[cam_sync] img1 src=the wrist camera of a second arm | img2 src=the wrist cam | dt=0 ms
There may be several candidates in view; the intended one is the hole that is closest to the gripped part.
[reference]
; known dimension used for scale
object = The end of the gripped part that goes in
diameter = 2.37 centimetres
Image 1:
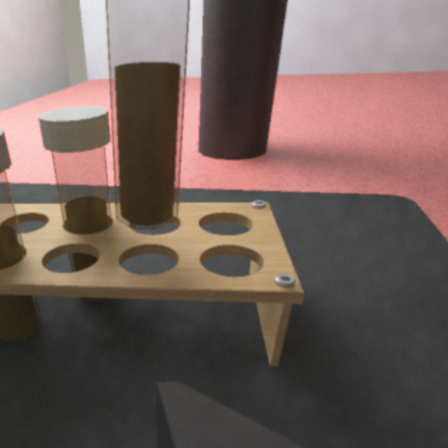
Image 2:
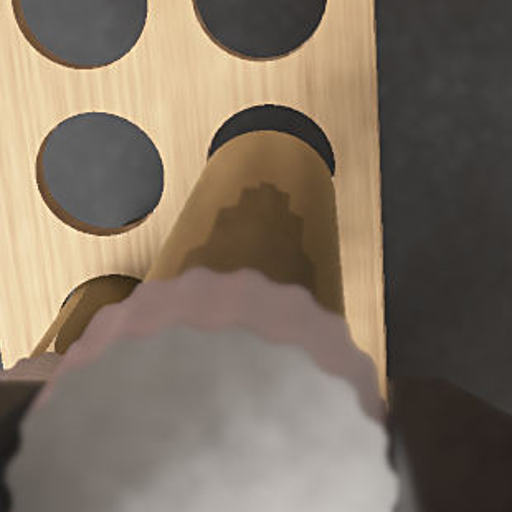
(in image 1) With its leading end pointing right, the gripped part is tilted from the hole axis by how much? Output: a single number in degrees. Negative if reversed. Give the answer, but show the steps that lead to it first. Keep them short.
Leading end at (146, 216)
50 mm back along its center line: (147, 65)
If it were straight, that would be at (141, 64)
The difference has a component of 5.7 px right
At about 3.29 px/mm, that's 5.7 / 3.29 = 1.7 mm
Its back end leans asin(1.7 / 50) = 2° that way, so its leading end points left
Answer: -2

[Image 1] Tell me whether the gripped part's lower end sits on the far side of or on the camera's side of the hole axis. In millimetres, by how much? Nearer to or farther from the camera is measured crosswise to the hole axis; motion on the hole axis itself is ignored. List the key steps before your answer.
Image 1: leading end at (146, 216), hole at (148, 258)
Image 2: leading end at (266, 196), hole at (270, 167)
Let g be the gap along the axis, d the offset away from image 1's camera, and s the offset to the right in image 1
s ≈ -0.1 mm
In image 1 it looks 15.9 mm out along the axis: 0.86 g + 0.51 d = 15.9
In image 2 it looks 0.6 mm across the axis (right is positive): -0.92 d - 0.4 s = 0.6
Solving: g = 18.8 mm, d = -0.6 mm
Answer: 0.6 mm to the camera's side

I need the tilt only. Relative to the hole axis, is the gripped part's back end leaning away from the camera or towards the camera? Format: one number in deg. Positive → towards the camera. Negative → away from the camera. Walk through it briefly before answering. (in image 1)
If it were straight, the gripped part would be seen about 65° from end-on
It's seen about 64° from end-on
Its back end leans 65 - 64 = 1° towards the camera, so its leading end points away from the camera
Answer: 1
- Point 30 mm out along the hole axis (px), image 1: (146, 187)
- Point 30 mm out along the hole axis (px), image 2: (258, 217)
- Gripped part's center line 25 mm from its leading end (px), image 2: (257, 241)
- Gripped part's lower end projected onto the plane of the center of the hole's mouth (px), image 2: (273, 167)
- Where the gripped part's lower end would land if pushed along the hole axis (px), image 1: (148, 259)

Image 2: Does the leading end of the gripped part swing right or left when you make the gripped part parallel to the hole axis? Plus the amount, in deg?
1 deg right
